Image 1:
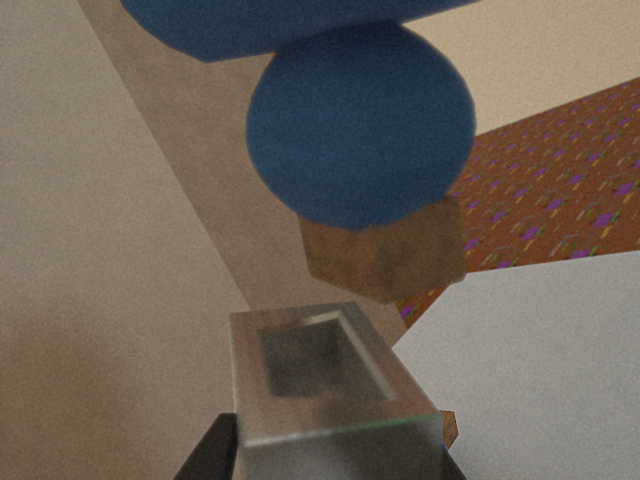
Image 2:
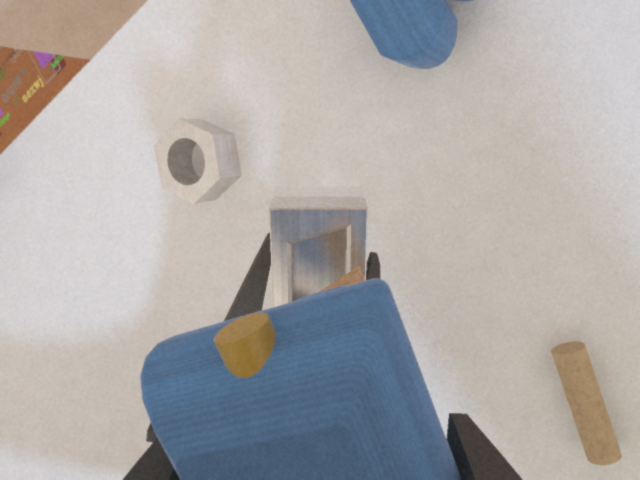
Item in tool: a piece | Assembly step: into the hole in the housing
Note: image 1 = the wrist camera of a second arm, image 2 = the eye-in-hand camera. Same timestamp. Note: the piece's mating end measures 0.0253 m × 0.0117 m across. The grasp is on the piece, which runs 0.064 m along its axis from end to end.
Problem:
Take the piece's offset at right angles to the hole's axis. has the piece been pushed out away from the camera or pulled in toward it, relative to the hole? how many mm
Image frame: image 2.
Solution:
pushed out away from the camera, 4.0 mm

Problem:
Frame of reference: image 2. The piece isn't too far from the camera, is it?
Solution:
Yes, it is.

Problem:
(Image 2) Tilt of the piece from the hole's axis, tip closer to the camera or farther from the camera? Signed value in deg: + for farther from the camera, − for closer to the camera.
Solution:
1

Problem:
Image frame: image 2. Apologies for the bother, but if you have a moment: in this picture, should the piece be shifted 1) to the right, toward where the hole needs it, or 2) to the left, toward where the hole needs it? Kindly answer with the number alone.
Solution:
2

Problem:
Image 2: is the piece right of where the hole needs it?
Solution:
yes

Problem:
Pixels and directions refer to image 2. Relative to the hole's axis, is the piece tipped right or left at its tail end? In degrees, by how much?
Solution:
Left, 10 degrees

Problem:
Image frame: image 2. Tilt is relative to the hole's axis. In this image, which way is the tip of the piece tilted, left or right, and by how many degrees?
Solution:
Right, 10 degrees

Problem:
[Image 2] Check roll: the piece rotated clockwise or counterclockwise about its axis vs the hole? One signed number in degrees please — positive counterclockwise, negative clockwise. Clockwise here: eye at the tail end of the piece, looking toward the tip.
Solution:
21

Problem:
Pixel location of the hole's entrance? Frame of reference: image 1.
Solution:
(314, 353)

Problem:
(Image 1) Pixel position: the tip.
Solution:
(375, 276)

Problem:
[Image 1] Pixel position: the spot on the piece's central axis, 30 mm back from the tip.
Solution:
(340, 69)

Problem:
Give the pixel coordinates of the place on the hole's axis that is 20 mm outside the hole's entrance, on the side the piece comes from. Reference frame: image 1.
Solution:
(311, 230)

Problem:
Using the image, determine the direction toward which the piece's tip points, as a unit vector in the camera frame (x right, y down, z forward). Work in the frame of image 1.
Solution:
[0.18, 0.94, 0.28]

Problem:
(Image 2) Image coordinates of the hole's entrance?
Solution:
(318, 281)

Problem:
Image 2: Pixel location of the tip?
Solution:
(354, 316)

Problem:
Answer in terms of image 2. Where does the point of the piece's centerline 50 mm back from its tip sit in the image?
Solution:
(320, 463)

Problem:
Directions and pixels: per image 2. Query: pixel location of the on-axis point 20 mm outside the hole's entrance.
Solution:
(318, 316)

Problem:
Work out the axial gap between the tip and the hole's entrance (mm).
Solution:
13.1 mm

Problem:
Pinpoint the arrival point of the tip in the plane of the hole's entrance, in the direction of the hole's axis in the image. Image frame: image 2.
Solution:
(351, 292)

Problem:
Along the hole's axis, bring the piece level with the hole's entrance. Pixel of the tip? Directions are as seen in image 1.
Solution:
(374, 356)

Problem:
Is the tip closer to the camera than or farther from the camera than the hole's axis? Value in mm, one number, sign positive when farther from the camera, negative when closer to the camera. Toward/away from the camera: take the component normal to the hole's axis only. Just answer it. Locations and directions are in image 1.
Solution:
-1.1

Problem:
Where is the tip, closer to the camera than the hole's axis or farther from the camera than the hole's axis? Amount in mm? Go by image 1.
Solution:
Closer, 1.1 mm

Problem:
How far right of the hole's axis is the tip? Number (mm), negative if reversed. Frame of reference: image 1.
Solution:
9.5
